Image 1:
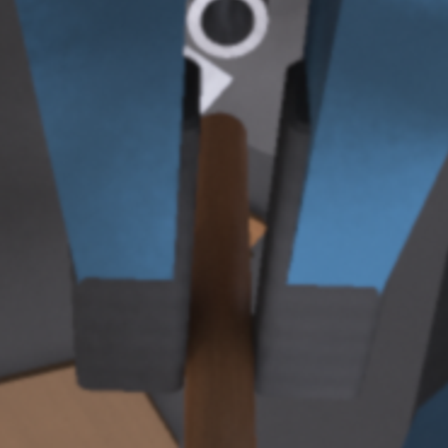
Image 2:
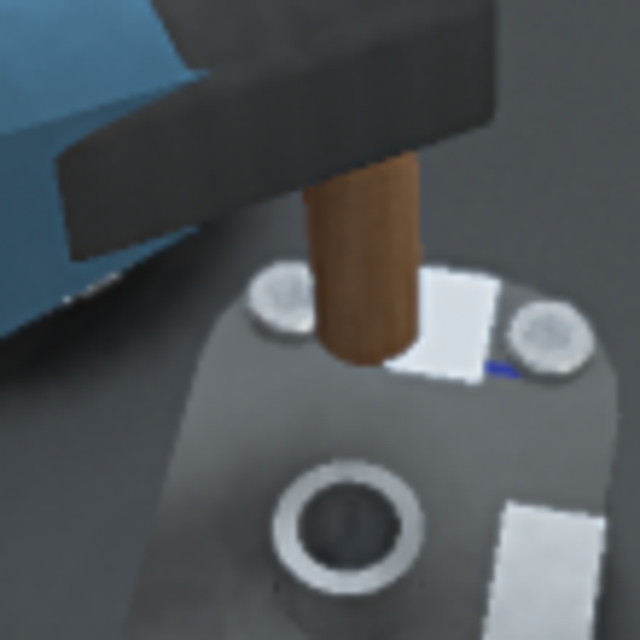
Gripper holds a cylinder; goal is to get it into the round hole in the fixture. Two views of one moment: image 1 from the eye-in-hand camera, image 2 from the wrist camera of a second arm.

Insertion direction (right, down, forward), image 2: [0.04, 0.74, 0.68]
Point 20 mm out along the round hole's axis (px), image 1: (218, 121)
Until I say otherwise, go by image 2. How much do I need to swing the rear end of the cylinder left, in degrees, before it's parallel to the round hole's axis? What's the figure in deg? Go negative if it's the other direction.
-1
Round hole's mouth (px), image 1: (227, 21)
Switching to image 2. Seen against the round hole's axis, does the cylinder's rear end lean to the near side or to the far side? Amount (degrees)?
3° to the far side
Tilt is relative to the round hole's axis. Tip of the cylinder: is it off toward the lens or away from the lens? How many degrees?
Toward the lens, 3°
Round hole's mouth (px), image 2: (348, 526)
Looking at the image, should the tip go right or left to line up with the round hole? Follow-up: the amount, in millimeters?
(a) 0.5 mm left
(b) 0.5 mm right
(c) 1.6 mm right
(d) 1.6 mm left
d
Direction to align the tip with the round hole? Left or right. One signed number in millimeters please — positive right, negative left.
-1.6
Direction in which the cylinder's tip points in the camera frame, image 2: [0.06, 0.77, 0.64]
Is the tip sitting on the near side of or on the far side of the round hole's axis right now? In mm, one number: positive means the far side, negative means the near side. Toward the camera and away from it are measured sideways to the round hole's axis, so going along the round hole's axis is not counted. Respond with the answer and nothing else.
0.7
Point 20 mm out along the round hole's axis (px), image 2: (342, 338)
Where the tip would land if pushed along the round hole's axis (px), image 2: (372, 516)
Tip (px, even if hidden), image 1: (218, 134)
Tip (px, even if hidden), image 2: (368, 328)
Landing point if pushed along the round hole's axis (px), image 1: (226, 34)
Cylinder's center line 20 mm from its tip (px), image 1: (218, 255)
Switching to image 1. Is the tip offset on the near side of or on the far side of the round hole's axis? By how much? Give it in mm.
1.7 mm to the far side
